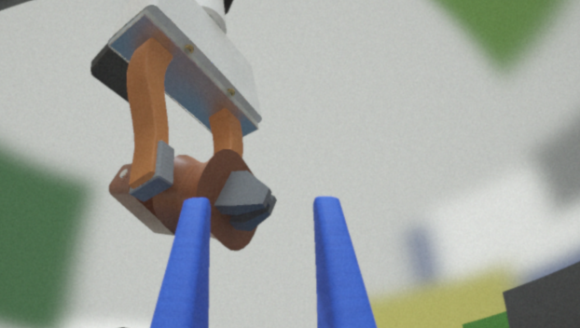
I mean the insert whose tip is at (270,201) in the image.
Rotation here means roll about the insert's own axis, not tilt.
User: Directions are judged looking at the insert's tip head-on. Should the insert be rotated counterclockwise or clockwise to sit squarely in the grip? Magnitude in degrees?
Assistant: Counterclockwise, 14°
